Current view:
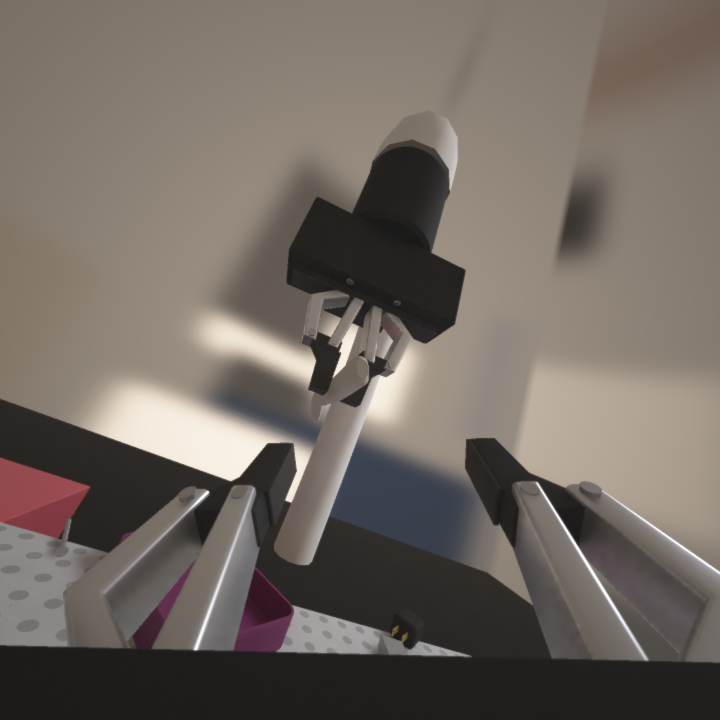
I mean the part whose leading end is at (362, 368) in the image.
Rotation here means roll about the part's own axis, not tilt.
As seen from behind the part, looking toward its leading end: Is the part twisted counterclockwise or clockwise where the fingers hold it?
clockwise
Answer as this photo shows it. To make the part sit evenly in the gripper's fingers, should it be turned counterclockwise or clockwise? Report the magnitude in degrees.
19° clockwise
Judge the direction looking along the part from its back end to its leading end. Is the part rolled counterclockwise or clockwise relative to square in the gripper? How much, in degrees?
19° clockwise
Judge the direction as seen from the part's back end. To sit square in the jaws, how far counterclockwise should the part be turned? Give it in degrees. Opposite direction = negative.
19
